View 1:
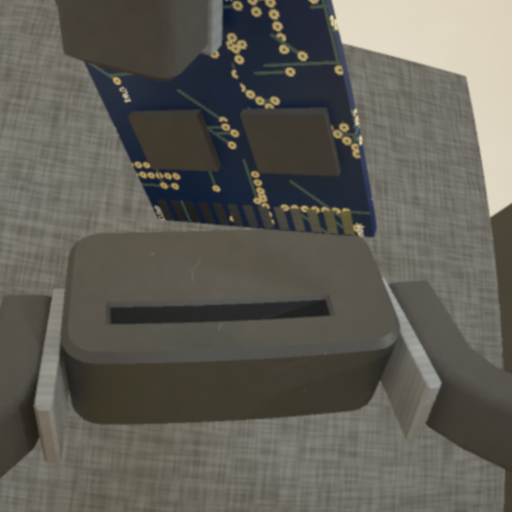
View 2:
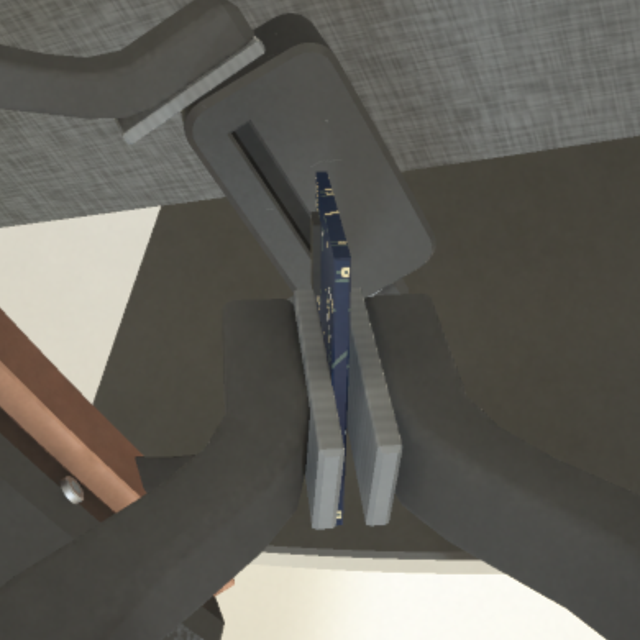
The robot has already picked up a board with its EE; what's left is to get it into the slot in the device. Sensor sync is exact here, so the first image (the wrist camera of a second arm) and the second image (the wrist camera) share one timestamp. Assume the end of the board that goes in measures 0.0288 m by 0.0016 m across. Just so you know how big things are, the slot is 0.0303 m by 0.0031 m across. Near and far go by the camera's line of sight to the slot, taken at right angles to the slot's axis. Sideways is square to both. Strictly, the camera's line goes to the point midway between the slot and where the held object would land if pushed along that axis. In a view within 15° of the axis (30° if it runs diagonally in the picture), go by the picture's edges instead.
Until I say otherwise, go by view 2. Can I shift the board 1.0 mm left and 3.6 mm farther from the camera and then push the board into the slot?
Not yet. That move goes the wrong way. Tilt the board's back end 4° right and 20° farther from the camera, pivoting on its tip. Turn it 30° counterclockwise, as seen from its back end. Shift the board 1.0 mm left and 3.6 mm closer to the camera. Then slide it straight in.

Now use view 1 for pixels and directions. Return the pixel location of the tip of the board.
(260, 224)

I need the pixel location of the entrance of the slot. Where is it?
(221, 310)

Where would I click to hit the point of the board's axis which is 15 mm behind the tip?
(226, 125)

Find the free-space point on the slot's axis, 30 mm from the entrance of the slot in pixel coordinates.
(240, 117)

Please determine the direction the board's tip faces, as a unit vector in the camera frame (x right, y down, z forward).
[0.35, 0.75, 0.55]

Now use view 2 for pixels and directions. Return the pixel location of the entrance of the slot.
(288, 202)

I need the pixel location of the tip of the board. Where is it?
(320, 269)

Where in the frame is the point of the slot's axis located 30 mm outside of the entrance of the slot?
(330, 316)

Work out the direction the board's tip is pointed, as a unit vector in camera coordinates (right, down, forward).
[0.06, -0.17, 0.98]

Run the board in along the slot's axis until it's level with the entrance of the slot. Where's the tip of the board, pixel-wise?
(301, 218)

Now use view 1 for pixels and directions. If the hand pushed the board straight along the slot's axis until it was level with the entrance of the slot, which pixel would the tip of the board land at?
(248, 307)
